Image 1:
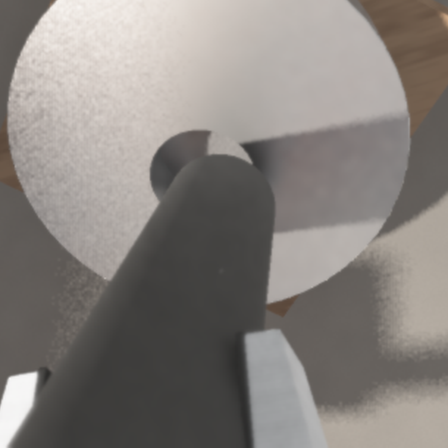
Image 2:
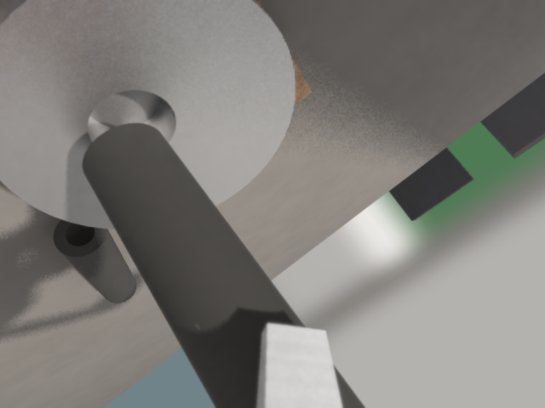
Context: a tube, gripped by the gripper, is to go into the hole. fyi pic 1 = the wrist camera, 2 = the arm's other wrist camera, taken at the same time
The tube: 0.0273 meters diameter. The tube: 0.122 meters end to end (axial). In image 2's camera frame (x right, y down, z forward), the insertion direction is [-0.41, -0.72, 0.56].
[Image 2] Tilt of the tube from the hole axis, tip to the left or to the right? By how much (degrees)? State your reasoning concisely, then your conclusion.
Tip at (126, 157)
50 mm back along its center line: (204, 276)
If it were straight, that would be at (165, 287)
The difference has a component of 40.8 px to the right
At about 4.0 px/mm, that's 40.8 / 4.0 = 10.2 mm
Its back end leans asin(10.2 / 50) = 12° that way, so its tip points to the left
Final answer: left, 12 degrees
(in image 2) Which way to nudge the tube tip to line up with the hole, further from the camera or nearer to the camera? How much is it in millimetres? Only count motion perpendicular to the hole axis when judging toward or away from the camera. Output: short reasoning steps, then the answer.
Image 2: tip at (126, 157), hole at (134, 127)
Image 1: tip at (220, 206), hole at (201, 178)
Let g be the gap along the axis, d the offset away from image 2's camera, and s the offset to the right in image 2
s ≈ -5.2 mm
In image 2 it looks 8.5 mm out along the axis: 0.62 g + 0.79 d + 0.02 s = 8.5
In image 1 it looks 5.9 mm out along the axis: 0.49 g - 0.59 d - 0.64 s = 5.9
Solving: g = 9.4 mm, d = 3.5 mm
Final answer: nearer, 3.5 mm
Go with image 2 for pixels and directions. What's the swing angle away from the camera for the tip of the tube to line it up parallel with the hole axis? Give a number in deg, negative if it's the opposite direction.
4
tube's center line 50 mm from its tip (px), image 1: (190, 296)
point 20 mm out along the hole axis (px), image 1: (193, 218)
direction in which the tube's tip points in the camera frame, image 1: [0.21, -0.16, 0.96]
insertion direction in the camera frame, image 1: [0.16, -0.37, 0.91]
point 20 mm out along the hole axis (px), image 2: (147, 167)
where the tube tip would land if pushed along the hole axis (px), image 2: (121, 139)
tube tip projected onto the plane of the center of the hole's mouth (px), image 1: (223, 187)
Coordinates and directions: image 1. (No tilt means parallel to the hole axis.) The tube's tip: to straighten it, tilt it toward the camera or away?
Toward, by 12°.
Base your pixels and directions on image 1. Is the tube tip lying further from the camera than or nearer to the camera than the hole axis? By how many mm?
further, 1.7 mm
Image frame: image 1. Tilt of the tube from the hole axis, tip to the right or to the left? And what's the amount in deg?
right, 4 degrees
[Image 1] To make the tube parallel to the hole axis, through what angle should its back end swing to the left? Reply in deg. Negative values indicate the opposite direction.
-4
